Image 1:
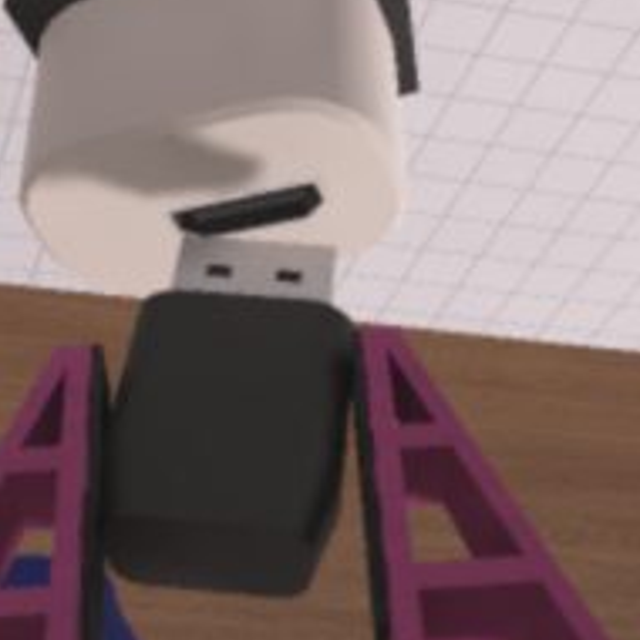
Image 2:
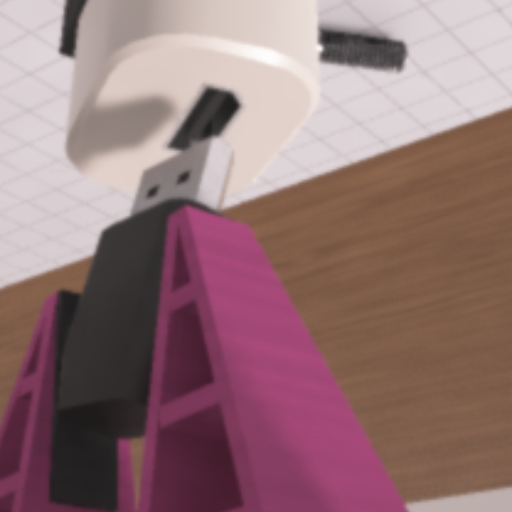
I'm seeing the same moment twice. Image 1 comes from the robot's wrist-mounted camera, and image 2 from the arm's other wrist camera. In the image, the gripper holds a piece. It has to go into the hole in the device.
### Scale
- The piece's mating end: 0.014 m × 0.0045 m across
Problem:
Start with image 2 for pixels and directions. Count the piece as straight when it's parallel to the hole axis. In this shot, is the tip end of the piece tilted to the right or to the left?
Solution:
It's tilted to the right.
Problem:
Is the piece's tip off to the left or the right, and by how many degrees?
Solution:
The right, 11.9°
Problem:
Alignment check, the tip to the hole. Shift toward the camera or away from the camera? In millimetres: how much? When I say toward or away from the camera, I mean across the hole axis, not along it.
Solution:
Away, 2.2 mm
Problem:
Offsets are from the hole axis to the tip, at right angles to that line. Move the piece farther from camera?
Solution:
Yes
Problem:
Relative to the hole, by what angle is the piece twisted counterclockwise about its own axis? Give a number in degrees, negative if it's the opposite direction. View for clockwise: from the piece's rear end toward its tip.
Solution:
-16.7
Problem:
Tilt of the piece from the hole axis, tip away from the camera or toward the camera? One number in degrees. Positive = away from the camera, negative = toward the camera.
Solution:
-0.7
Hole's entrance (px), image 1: (249, 212)
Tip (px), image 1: (260, 256)
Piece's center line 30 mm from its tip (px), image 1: (208, 554)
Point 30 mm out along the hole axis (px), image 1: (249, 520)
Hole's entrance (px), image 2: (205, 122)
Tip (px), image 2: (193, 161)
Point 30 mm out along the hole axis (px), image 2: (198, 369)
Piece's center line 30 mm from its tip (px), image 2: (121, 418)
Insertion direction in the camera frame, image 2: [0.06, -0.85, 0.53]
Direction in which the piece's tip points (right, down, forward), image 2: [0.26, -0.83, 0.50]
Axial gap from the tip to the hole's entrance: 6.6 mm
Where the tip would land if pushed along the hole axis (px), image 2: (195, 111)
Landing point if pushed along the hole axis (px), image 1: (260, 197)
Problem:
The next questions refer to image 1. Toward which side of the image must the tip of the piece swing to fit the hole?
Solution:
Left
